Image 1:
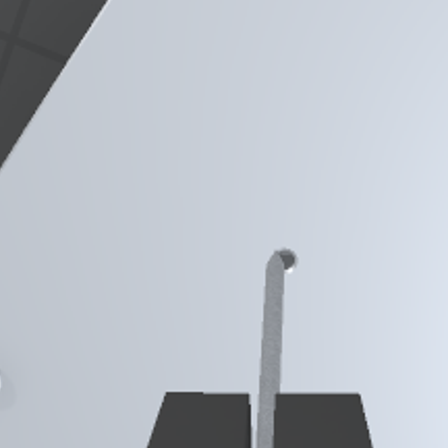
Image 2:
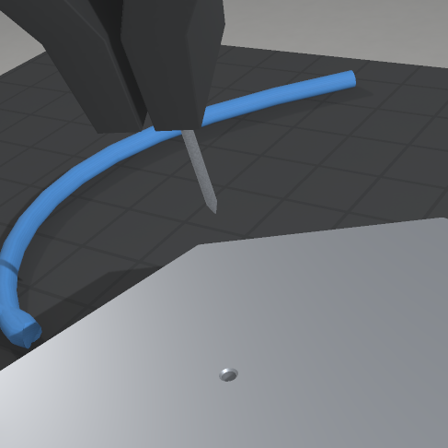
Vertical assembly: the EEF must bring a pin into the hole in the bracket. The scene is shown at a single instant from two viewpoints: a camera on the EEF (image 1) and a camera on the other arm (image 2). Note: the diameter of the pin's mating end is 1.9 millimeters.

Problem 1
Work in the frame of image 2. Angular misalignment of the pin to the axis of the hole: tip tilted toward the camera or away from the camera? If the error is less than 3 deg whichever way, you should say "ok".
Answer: away
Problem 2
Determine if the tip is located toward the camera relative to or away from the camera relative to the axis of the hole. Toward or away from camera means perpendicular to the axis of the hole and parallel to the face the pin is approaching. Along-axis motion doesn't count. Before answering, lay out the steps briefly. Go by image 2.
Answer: Image 2: tip at (215, 213), hole at (228, 374)
Image 1: tip at (276, 251), hole at (284, 261)
Let g be the gap along the axis, d the offset away from image 2's camera, and s the offset to the right in image 2
s ≈ 3.2 mm
In image 2 it looks 27.9 mm out along the axis: 0.75 g + 0.66 d - 0.01 s = 27.9
In image 1 it looks -1.0 mm out along the axis: 0.3 g - 0.88 d - 0.38 s = -1.0
Solving: g = 28.8 mm, d = 9.6 mm
Final answer: away
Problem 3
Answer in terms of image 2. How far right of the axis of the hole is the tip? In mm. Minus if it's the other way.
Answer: +3.2
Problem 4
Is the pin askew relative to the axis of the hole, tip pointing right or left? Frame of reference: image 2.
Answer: right
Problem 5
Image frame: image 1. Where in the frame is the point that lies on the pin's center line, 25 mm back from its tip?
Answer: (268, 413)
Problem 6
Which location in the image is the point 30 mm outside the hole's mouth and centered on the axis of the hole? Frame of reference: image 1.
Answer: (277, 344)
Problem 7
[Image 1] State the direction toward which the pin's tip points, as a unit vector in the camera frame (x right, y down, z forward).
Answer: [0.00, -0.48, 0.88]
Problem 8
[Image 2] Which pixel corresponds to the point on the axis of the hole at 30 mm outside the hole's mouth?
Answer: (201, 239)
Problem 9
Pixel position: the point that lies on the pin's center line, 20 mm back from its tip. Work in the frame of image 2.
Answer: (187, 132)
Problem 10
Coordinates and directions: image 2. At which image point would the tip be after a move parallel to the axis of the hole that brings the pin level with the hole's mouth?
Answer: (238, 338)
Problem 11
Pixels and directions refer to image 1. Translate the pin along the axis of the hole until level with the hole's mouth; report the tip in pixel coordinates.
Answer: (283, 187)
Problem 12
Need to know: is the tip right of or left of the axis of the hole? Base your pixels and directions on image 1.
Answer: left
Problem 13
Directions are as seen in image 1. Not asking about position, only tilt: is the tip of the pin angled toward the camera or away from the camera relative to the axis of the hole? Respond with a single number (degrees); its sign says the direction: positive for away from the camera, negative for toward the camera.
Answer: -18
